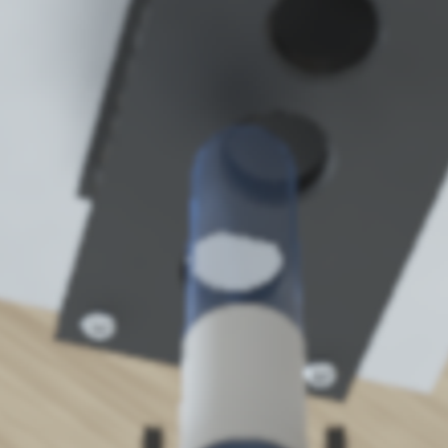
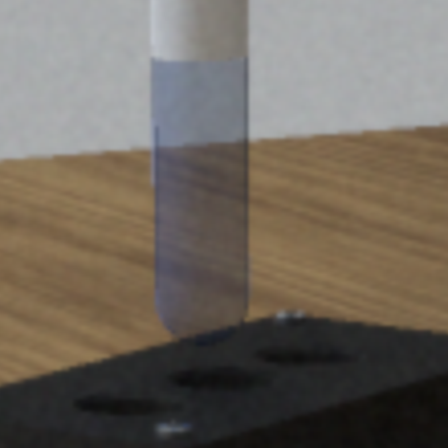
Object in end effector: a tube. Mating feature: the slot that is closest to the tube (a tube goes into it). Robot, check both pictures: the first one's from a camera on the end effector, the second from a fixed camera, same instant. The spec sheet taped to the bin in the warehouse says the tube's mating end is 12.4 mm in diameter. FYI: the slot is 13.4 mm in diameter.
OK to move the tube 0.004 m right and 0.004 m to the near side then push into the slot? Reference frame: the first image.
Not yet. That move goes the wrong way. Shift the tube 0.004 m right and 0.004 m to the far side. Then push it straight in.

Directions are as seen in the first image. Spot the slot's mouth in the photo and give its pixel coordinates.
(277, 160)

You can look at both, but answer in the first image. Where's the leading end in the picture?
(244, 148)

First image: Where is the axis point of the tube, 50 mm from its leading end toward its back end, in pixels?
(244, 434)

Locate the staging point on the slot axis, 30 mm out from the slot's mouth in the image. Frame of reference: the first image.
(282, 311)

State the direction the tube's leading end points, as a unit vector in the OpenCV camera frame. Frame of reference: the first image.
[0.00, -0.59, 0.81]

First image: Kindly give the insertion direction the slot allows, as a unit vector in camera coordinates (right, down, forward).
[0.00, -0.59, 0.81]

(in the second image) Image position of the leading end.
(202, 343)

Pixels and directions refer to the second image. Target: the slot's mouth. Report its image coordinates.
(223, 378)

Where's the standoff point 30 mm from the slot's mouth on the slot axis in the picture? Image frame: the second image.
(221, 148)

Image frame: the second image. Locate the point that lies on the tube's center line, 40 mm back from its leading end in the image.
(200, 38)

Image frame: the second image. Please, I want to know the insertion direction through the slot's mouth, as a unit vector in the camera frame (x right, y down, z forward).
[0.01, 0.97, 0.24]

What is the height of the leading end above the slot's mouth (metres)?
0.004 m

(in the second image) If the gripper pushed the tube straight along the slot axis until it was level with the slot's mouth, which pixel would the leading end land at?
(203, 370)

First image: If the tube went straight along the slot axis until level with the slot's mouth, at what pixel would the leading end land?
(244, 133)
